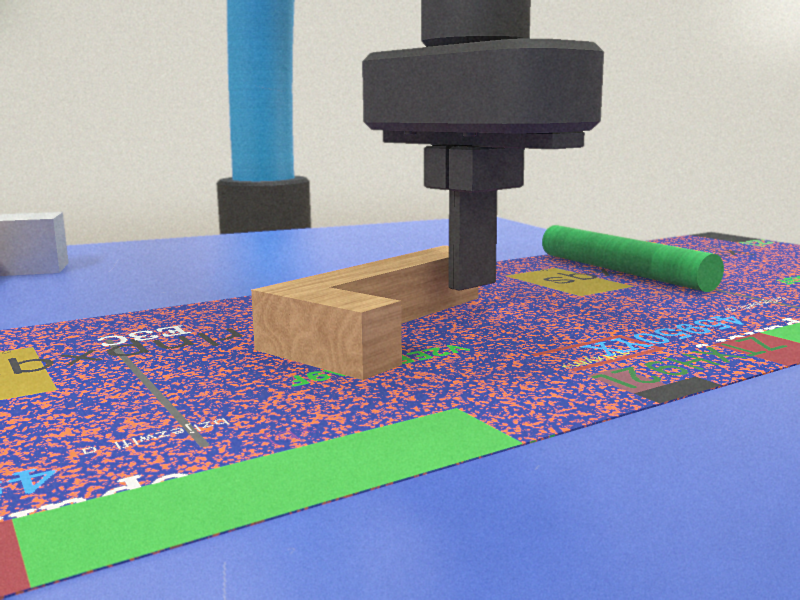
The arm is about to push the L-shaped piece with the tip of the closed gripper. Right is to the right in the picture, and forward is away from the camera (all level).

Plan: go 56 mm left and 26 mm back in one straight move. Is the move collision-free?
No.
